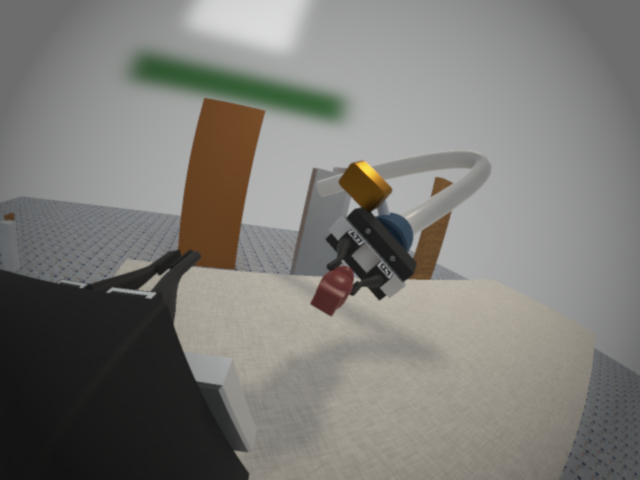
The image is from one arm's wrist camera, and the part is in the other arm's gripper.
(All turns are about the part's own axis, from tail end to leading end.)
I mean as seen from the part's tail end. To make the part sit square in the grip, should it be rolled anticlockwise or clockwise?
Anticlockwise
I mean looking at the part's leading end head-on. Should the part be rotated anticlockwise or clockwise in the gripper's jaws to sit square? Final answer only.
Clockwise
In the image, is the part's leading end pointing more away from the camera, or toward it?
Toward
